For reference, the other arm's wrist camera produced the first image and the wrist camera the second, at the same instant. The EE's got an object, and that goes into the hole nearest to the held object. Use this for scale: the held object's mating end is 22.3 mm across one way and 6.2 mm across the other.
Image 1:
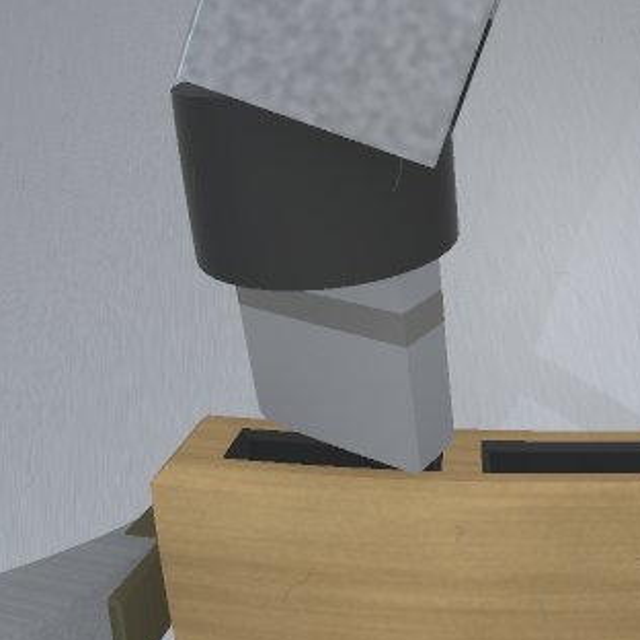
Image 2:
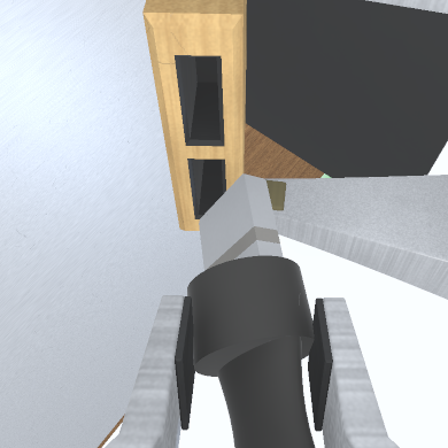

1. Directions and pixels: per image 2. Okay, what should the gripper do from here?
Tilt the object's tail end 10.3° to the left and 4.5° nearer to the camera, pivoting on its tip. Turn it 31.7° anticlockwise, as seen from its tail end. Shift the object 6 mm to the left and 3 mm further from the camera. Then slide it straight in.
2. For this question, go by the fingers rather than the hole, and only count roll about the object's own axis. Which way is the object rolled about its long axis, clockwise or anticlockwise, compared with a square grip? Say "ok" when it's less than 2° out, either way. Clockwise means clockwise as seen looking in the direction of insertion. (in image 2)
clockwise
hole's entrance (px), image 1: (335, 449)
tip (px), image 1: (353, 433)
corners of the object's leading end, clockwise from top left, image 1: (266, 420), (300, 397), (450, 445), (417, 474)
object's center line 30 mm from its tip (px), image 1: (316, 160)
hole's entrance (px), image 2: (208, 191)
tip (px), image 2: (230, 199)
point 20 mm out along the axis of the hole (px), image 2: (203, 259)
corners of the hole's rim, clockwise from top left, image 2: (191, 161), (221, 162), (223, 217), (198, 217)
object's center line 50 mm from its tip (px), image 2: (267, 420)
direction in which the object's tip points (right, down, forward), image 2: [-0.17, -0.80, 0.57]
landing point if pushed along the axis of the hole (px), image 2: (231, 184)
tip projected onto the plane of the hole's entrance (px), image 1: (354, 472)
